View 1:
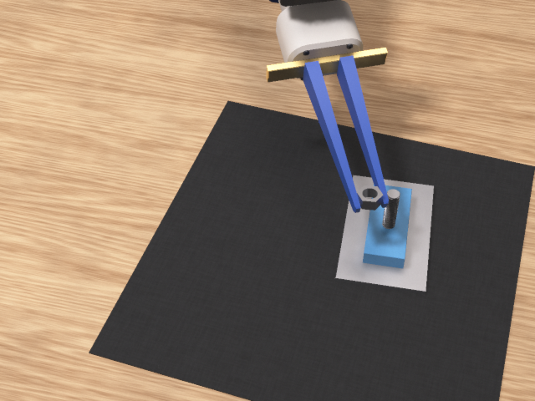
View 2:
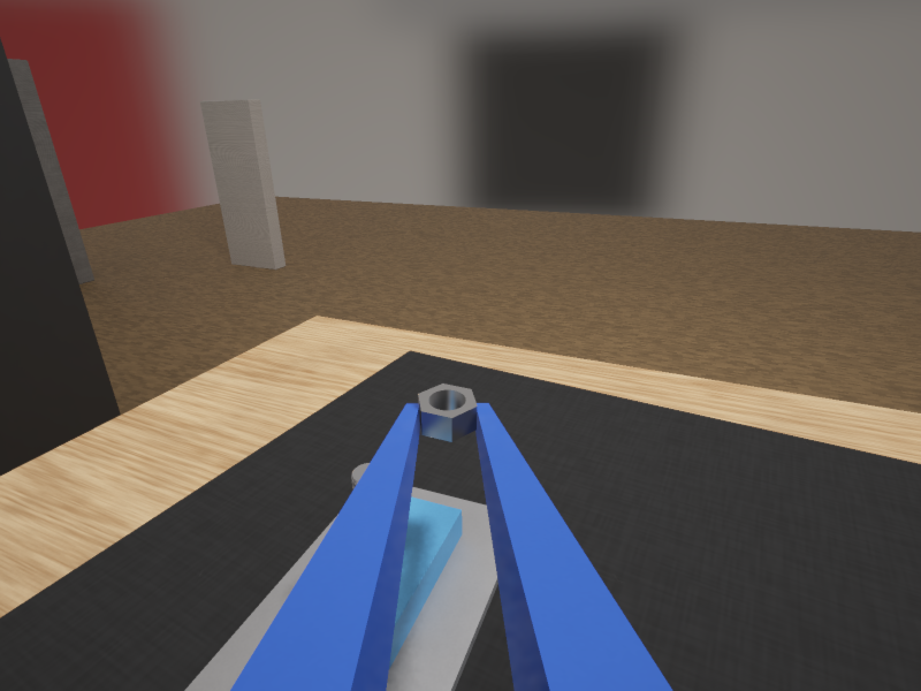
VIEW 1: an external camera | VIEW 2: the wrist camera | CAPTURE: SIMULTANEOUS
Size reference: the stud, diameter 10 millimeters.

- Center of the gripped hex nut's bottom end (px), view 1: [369, 202]
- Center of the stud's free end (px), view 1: [393, 193]
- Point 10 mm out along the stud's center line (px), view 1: [395, 184]
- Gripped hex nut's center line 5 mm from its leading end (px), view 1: [369, 197]
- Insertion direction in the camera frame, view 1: [0.00, 0.68, 0.73]
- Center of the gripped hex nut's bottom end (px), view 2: [447, 423]
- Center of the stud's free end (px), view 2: [368, 472]
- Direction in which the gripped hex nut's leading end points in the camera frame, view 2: [0.00, 0.89, 0.46]
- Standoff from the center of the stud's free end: 8.0 mm
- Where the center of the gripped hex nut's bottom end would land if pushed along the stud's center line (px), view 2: [448, 446]
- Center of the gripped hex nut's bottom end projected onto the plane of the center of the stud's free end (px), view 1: [368, 209]
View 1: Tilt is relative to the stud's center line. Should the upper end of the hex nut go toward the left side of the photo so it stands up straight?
No
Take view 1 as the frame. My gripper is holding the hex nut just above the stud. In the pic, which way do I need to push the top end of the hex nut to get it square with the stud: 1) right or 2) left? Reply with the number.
1
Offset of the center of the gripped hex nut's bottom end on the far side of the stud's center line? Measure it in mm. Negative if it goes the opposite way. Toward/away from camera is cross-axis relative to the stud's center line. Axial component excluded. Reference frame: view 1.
-19.6
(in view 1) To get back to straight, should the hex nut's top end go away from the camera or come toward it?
Toward
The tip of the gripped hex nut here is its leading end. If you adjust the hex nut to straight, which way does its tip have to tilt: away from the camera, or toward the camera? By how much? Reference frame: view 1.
Away from the camera, 3 degrees
